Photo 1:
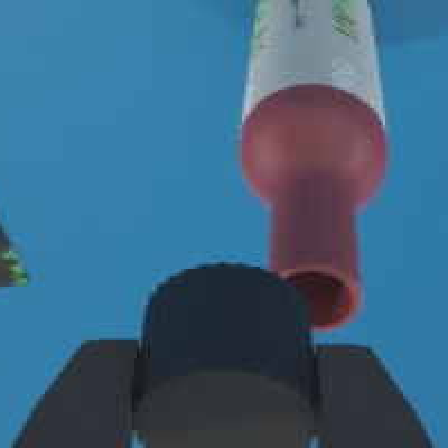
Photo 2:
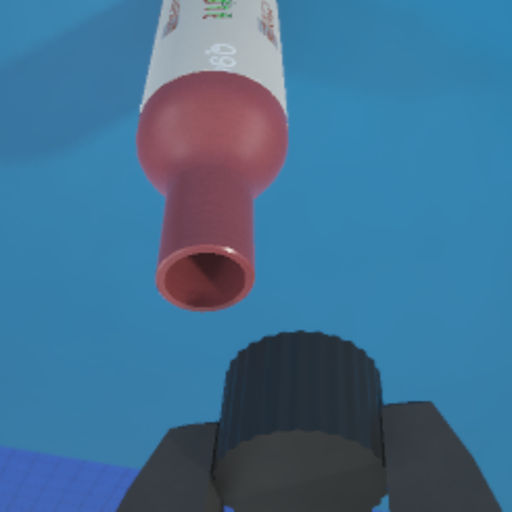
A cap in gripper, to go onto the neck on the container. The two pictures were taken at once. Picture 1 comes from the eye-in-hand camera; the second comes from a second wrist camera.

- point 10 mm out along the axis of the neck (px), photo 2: [201, 345]
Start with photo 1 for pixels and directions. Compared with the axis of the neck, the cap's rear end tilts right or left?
right
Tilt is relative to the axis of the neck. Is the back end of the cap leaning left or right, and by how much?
Right, 5°
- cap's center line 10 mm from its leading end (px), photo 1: [225, 401]
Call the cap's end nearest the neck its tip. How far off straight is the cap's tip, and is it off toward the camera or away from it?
3°, toward the camera
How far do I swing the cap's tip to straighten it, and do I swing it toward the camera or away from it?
3°, away from the camera
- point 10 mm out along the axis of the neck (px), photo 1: [313, 366]
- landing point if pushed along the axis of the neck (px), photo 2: [297, 308]
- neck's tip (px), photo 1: [313, 299]
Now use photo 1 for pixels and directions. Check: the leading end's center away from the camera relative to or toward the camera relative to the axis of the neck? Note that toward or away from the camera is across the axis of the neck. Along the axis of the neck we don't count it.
toward
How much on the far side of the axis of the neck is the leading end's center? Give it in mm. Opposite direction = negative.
-9.6
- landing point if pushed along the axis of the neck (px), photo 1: [236, 243]
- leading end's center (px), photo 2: [303, 382]
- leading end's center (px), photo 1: [227, 317]
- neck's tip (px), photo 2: [205, 280]
